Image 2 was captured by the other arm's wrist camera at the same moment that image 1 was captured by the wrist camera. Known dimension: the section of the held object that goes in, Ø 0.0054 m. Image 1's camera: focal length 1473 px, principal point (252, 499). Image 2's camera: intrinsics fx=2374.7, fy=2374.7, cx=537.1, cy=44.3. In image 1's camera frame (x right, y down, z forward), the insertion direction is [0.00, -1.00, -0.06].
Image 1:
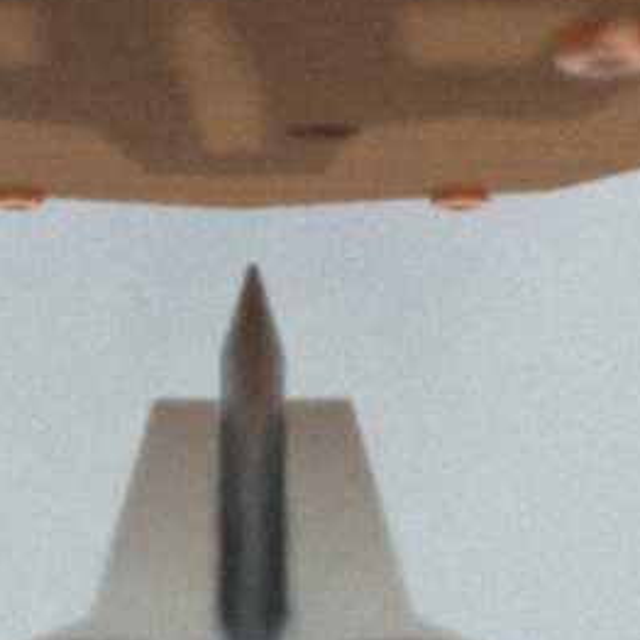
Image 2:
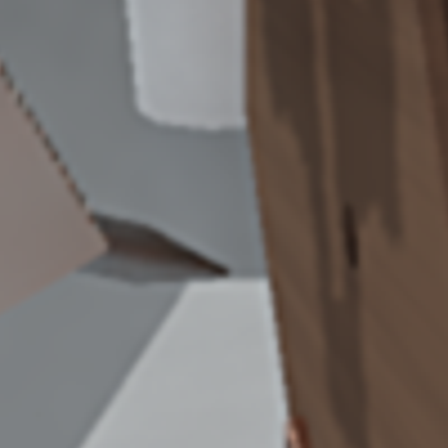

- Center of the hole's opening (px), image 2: (350, 235)
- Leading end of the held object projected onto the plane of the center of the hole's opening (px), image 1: (252, 140)
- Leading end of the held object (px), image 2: (228, 274)
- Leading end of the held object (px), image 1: (252, 265)
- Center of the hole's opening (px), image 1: (321, 131)
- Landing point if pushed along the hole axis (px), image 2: (339, 258)
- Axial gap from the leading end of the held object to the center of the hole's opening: 10.3 mm
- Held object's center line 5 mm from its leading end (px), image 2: (174, 262)
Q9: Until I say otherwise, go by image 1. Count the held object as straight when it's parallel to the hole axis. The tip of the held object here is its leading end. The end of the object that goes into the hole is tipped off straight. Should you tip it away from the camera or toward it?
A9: toward
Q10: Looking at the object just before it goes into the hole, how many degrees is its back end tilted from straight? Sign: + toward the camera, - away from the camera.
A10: +21°
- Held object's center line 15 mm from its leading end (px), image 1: (252, 435)
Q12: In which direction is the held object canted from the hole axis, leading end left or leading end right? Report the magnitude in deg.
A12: 0°
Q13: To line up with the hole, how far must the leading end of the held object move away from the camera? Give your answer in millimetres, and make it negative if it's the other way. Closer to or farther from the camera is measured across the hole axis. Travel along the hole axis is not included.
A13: -3.5
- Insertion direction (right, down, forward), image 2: [0.95, -0.11, 0.28]
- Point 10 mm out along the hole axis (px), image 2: (238, 250)
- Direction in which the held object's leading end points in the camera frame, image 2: [0.91, 0.25, 0.33]
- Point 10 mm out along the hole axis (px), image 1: (321, 257)
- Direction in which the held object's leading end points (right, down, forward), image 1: [0.00, -0.95, 0.30]
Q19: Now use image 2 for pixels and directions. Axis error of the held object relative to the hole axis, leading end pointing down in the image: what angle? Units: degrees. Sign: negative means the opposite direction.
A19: 20
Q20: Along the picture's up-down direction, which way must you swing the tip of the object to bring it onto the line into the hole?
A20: Upward
